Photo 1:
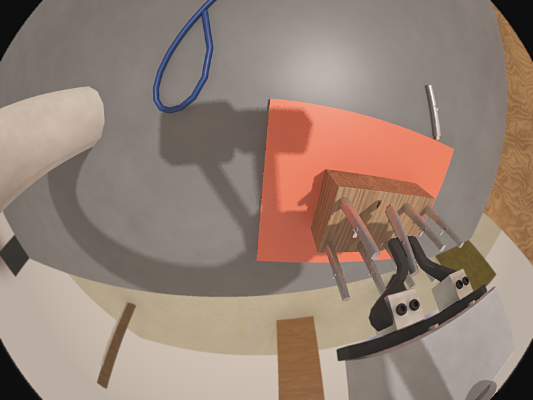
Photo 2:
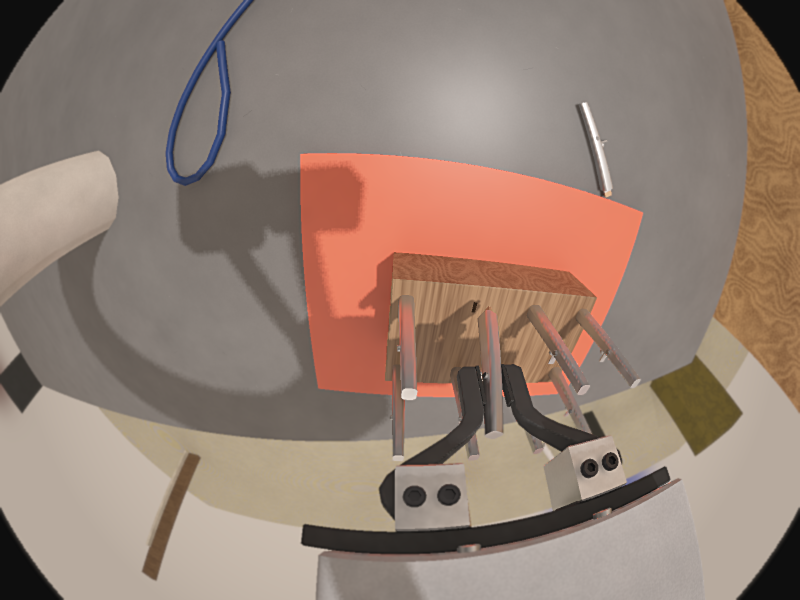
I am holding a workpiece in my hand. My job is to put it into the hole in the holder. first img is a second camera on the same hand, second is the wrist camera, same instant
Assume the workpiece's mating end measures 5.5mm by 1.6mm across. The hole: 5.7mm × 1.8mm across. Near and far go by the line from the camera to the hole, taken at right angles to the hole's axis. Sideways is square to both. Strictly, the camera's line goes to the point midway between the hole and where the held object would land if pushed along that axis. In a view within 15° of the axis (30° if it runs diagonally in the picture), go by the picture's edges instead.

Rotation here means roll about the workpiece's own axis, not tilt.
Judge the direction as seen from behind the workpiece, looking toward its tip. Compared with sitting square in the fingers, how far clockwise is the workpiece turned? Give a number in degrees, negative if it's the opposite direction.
+28

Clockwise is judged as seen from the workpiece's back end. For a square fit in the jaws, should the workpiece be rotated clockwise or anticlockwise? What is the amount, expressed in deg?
28° anticlockwise

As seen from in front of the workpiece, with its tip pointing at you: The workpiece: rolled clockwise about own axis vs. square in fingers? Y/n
no

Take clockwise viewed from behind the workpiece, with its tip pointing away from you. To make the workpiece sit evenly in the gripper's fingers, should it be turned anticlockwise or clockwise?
anticlockwise
